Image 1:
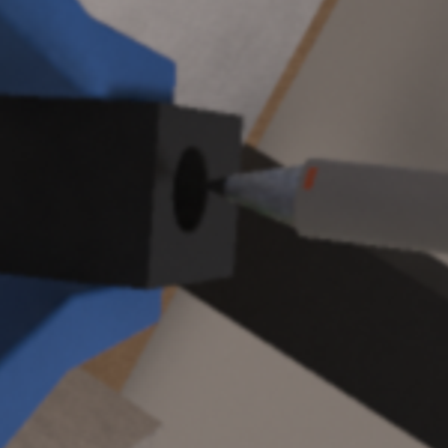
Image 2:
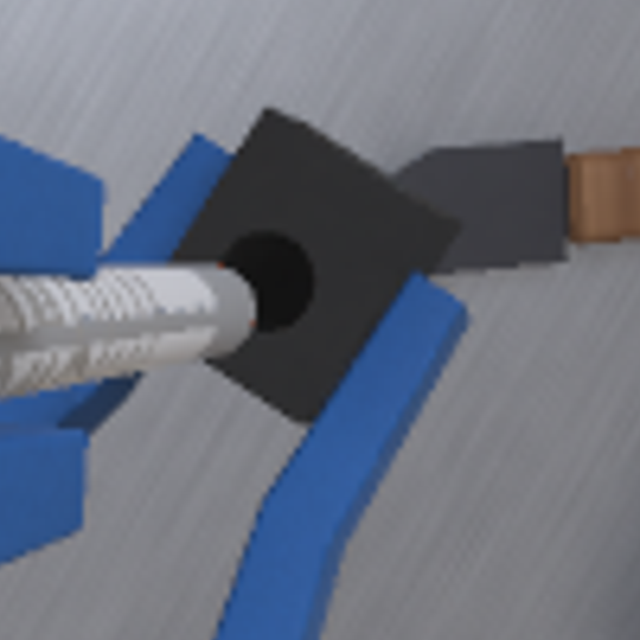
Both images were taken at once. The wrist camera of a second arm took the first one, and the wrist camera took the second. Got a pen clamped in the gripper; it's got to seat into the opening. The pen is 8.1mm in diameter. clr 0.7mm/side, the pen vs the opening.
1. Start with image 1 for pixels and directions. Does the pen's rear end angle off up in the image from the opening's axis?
No

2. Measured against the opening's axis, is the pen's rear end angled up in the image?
No

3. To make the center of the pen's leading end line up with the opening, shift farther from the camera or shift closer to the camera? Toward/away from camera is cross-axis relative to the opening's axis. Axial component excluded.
Farther

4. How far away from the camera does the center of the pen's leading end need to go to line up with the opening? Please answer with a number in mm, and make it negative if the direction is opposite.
3
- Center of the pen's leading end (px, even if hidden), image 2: (232, 308)
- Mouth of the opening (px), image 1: (191, 189)
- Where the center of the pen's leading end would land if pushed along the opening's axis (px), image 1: (179, 182)
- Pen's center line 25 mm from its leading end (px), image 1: (436, 211)
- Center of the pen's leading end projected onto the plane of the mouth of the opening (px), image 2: (238, 308)
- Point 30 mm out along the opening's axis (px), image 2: (196, 277)
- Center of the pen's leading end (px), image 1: (204, 184)
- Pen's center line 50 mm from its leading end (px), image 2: (120, 320)
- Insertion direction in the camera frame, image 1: [-0.92, -0.07, 0.38]
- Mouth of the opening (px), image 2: (263, 282)
